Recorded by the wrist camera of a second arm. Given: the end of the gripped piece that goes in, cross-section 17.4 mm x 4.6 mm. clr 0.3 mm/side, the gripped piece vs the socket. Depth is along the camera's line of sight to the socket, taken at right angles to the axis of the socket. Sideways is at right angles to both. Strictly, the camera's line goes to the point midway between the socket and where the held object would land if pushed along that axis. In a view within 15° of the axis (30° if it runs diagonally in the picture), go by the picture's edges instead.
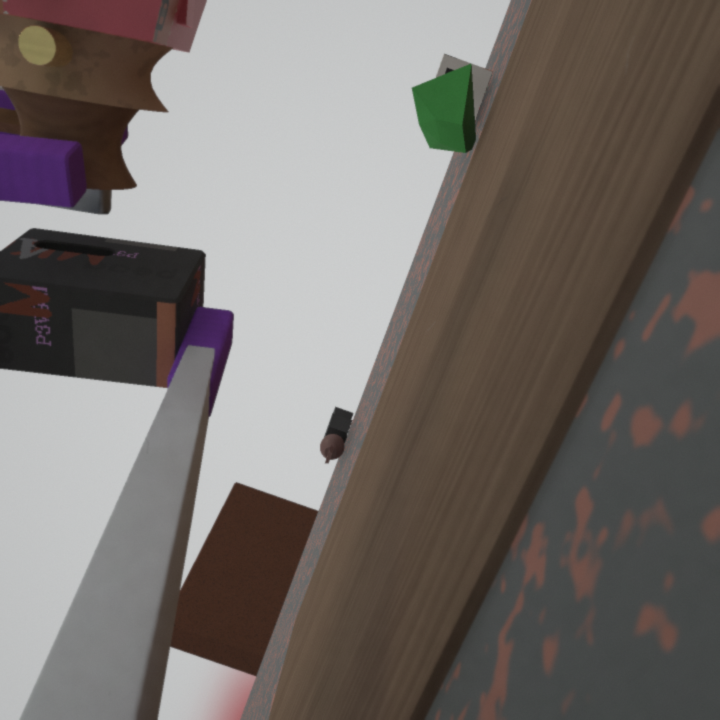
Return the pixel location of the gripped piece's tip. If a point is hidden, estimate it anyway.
(70, 207)
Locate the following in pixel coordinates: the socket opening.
(75, 248)
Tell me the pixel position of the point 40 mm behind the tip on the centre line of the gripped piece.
(75, 8)
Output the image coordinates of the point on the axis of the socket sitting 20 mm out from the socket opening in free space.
(70, 163)
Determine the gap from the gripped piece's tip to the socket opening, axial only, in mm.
12.0 mm
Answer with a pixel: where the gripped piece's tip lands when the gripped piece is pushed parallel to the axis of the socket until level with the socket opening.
(73, 259)
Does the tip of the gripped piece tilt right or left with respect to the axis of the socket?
Left
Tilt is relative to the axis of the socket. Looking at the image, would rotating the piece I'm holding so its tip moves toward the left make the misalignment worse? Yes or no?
Yes
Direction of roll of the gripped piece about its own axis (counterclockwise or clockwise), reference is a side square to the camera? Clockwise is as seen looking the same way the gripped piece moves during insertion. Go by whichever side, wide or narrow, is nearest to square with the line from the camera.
Clockwise
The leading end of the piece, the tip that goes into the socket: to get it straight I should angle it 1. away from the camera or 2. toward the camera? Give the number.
1
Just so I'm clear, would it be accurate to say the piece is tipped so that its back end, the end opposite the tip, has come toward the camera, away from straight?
No
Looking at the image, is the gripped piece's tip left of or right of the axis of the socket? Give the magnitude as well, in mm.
Left, 0.6 mm
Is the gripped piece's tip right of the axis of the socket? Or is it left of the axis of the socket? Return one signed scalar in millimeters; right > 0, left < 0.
-0.6
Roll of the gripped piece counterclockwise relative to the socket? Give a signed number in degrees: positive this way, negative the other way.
0
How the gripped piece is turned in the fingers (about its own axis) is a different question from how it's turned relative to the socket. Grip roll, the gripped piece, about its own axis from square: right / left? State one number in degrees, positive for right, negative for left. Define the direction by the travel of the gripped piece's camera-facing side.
-2
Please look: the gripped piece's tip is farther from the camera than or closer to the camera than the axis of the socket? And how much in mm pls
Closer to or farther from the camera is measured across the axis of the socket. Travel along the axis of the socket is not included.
Closer, 7.2 mm
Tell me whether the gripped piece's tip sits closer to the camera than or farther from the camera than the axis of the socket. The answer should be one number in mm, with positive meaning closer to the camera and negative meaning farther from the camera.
7.2
